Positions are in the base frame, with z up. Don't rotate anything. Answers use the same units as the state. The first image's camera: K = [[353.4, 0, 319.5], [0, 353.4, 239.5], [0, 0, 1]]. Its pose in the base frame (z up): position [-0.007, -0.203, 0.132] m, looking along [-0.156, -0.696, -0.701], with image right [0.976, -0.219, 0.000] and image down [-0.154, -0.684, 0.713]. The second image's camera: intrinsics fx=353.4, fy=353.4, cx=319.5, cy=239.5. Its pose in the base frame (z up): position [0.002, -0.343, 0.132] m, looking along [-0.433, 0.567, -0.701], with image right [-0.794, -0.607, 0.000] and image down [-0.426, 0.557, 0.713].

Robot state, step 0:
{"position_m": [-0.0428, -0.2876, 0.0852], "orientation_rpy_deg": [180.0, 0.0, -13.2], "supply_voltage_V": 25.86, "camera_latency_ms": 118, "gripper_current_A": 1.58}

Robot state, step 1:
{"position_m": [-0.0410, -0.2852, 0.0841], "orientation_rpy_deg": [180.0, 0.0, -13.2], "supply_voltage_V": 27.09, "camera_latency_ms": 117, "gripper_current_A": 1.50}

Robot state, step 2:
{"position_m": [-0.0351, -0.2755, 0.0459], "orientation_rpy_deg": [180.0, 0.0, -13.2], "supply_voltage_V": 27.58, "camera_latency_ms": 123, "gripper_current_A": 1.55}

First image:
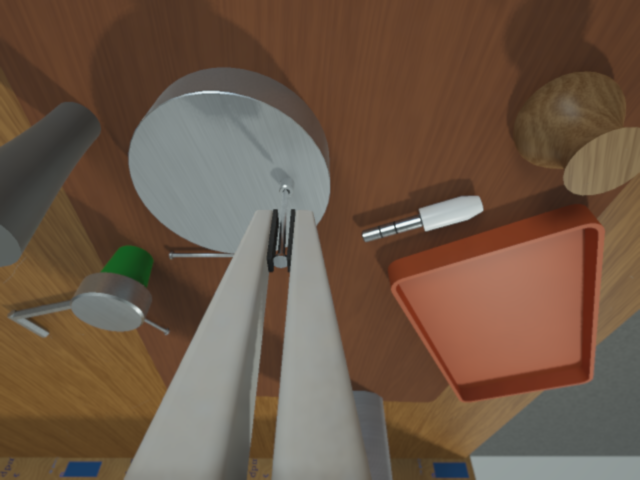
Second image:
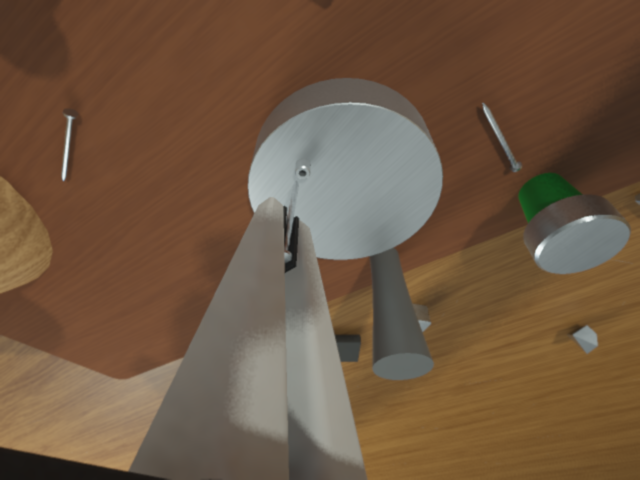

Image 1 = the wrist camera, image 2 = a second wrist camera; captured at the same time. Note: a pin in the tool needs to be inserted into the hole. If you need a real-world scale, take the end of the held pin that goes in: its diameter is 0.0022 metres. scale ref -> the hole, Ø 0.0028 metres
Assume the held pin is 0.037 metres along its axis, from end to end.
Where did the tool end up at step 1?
[-0.0410, -0.2852, 0.0841]

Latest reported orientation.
[180.0, 0.0, -13.2]

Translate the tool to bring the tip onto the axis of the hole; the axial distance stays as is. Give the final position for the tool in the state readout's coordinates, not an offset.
[-0.0357, -0.2781, 0.0459]
